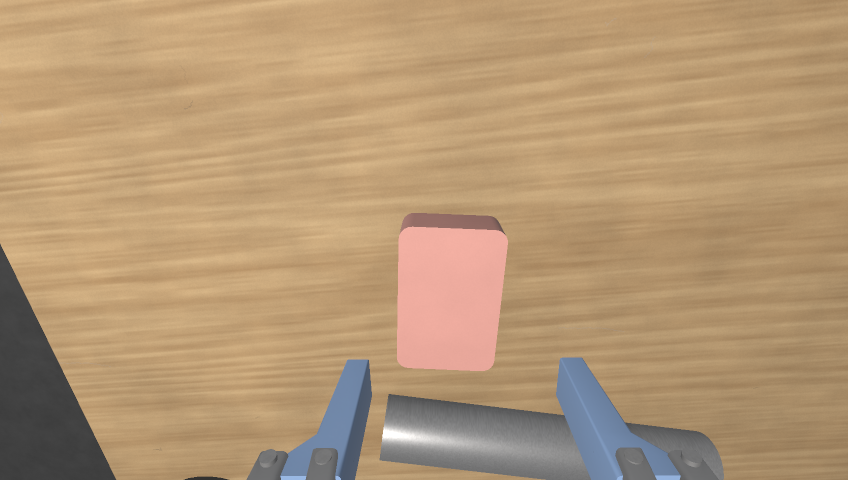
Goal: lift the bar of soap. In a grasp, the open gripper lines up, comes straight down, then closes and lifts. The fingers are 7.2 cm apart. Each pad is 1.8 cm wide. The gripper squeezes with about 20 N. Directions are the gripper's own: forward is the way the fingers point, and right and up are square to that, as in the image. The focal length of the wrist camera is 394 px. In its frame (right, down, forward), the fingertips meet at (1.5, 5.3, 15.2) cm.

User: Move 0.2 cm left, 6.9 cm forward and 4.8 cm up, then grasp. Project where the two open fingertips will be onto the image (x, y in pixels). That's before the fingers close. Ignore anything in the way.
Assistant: (379, 210) and (521, 207)

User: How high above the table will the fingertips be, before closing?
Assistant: 1.3 cm

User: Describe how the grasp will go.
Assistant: A finger catches its edge, and pushes it aside.
